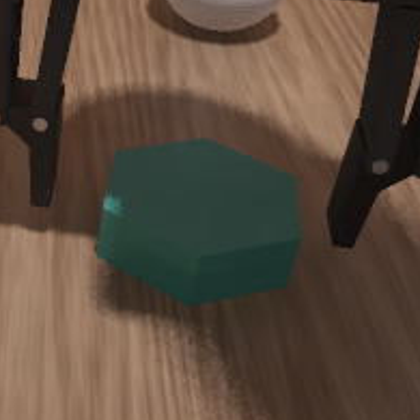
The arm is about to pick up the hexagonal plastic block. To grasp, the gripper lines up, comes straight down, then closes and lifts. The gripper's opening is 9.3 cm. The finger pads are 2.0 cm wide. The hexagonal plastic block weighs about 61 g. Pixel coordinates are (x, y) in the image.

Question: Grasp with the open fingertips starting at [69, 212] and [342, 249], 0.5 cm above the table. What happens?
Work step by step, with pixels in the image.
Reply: Way in: clear.
The fingers overlap it by 1.5 cm from their tips.
Width at the pads: 6.2 cm
Once gripped, the pads press on it head-on.
Weight: about 61 g
Center of mass: [197, 215], 0.1 cm horizontally from the middle of where it's gripped
The pads can hold that.
Answer: It's held firmly, and lifts cleanly.
